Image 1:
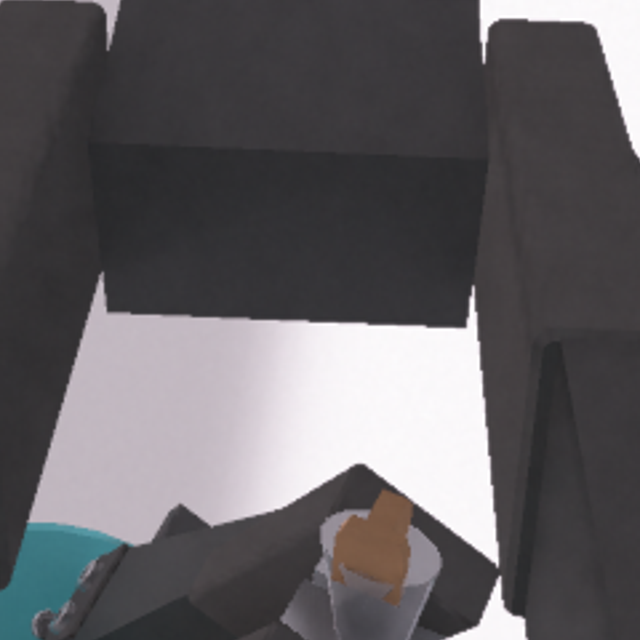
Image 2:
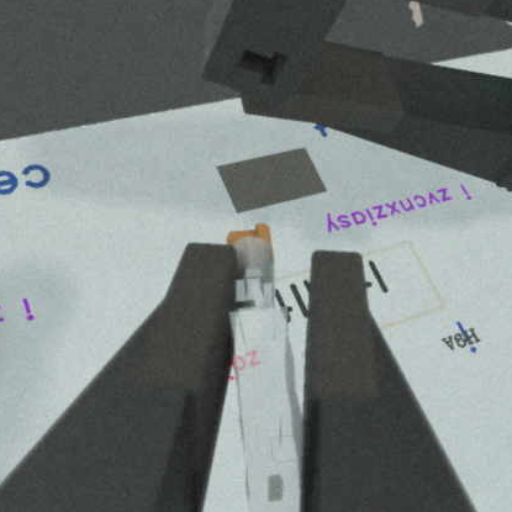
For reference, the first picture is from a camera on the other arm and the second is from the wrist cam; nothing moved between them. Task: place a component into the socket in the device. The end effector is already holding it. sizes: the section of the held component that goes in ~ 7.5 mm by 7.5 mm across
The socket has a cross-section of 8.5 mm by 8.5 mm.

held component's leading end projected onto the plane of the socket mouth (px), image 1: [406, 244]
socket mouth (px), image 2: [261, 64]
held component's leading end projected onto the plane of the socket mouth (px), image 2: [254, 78]
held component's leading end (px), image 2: [247, 234]
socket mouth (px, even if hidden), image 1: [362, 242]
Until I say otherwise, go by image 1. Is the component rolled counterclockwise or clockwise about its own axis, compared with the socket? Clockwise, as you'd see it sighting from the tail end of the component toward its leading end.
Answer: counterclockwise
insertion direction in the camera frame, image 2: [-0.01, -0.85, 0.53]
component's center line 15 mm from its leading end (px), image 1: [373, 608]
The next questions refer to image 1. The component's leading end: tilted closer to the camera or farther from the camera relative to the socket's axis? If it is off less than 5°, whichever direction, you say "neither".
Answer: farther
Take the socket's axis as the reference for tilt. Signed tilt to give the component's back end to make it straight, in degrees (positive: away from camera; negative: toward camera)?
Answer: +7°
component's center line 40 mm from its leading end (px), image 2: [272, 458]
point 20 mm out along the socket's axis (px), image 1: [353, 391]
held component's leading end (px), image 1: [384, 514]
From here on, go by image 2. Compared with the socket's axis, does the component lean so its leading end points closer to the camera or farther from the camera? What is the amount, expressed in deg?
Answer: closer, 1°
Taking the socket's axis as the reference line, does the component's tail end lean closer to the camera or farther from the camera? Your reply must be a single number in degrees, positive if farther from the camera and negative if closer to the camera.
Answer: 1
